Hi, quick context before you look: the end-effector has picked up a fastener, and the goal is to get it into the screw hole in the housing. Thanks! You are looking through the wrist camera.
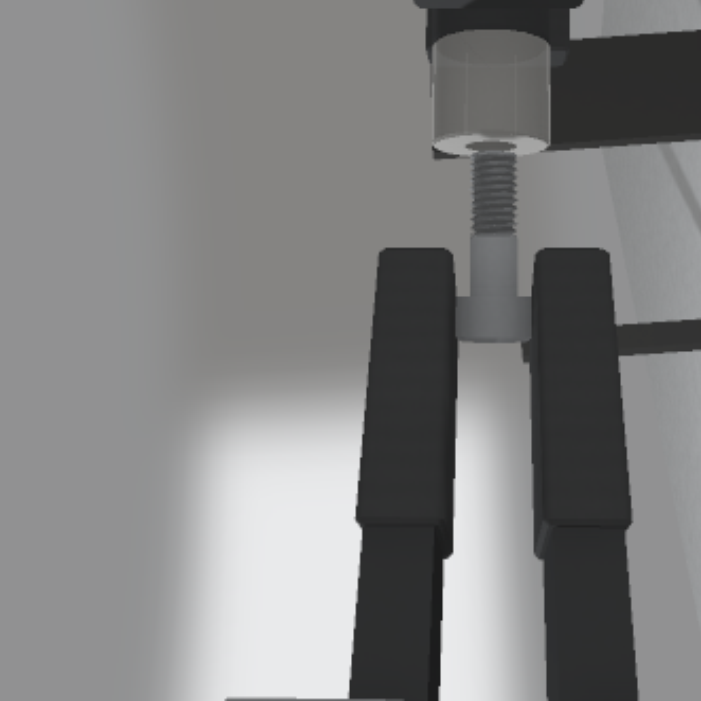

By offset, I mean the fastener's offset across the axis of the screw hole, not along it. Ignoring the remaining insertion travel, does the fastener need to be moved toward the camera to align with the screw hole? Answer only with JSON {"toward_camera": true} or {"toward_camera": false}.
{"toward_camera": false}

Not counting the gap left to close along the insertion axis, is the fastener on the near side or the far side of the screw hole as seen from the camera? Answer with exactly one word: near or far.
near

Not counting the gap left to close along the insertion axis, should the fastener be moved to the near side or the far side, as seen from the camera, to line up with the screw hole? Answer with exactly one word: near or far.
far
